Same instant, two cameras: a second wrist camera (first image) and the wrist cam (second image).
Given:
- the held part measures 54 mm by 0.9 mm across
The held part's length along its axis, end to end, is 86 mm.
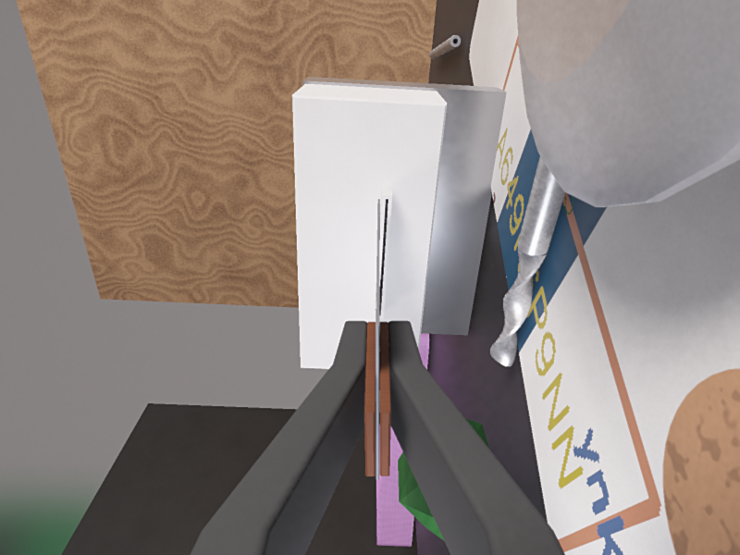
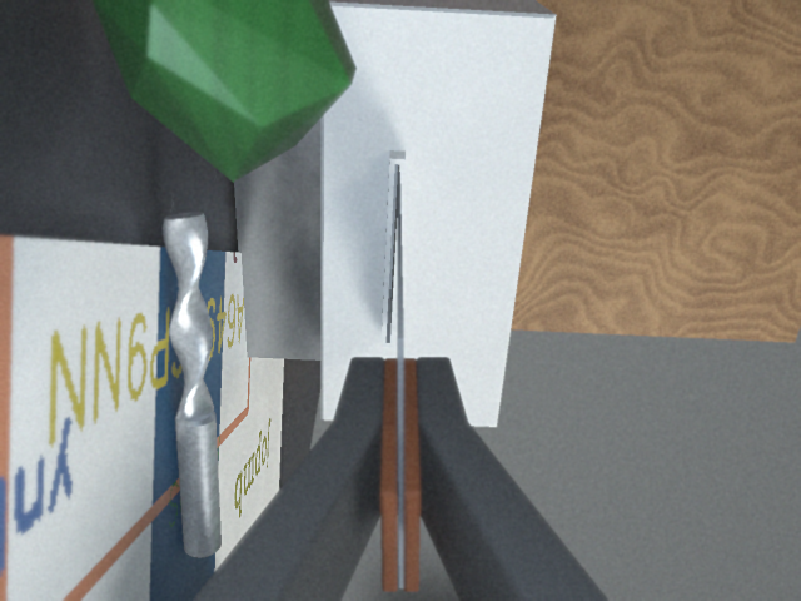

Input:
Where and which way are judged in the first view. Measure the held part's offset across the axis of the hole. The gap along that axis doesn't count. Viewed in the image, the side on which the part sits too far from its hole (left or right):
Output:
Left

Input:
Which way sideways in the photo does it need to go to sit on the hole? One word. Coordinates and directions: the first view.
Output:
right

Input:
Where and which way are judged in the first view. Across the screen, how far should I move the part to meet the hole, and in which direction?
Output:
1.8 mm to the right

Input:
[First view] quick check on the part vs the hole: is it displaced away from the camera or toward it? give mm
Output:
toward the camera, 1.2 mm

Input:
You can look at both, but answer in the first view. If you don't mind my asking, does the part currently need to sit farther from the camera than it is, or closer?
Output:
farther

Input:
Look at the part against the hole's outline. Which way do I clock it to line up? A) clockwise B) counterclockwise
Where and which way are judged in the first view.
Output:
A
